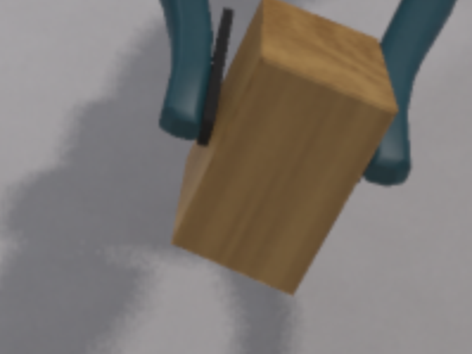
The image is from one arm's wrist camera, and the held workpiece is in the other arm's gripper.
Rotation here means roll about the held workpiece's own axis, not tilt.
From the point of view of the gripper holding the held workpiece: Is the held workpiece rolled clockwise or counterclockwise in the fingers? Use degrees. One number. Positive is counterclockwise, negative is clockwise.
+11
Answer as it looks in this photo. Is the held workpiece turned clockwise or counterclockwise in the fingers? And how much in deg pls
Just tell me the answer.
11 degrees clockwise
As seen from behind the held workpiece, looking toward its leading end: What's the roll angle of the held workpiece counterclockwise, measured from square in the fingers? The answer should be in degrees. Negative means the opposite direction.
+11
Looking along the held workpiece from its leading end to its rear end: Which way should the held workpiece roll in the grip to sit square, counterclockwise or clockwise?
counterclockwise
